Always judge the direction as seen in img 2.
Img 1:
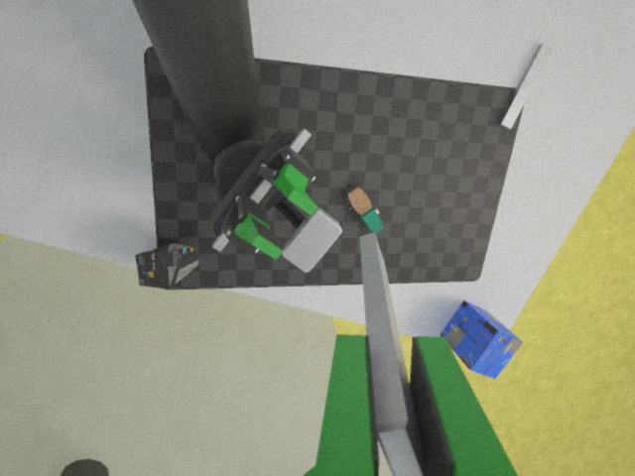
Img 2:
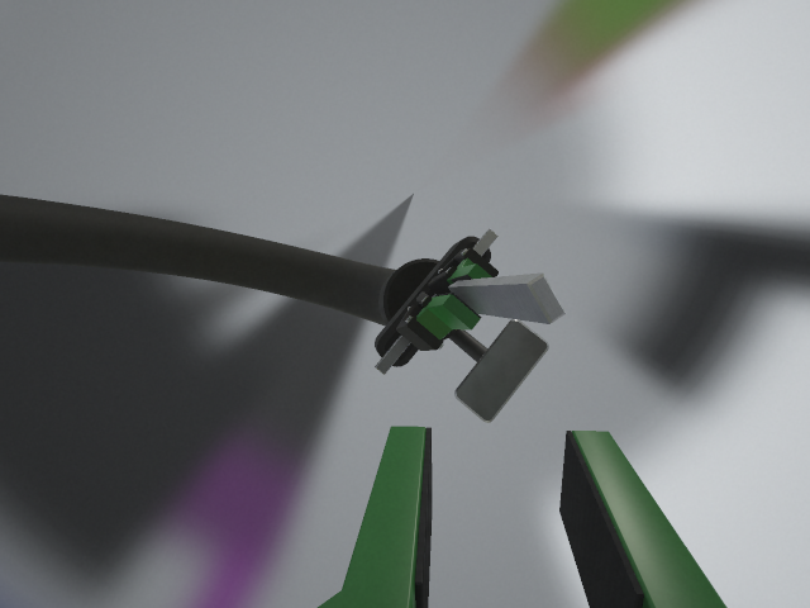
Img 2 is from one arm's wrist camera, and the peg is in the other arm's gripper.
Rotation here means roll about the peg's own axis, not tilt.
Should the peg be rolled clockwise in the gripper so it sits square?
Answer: No
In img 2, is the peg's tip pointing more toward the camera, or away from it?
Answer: Toward
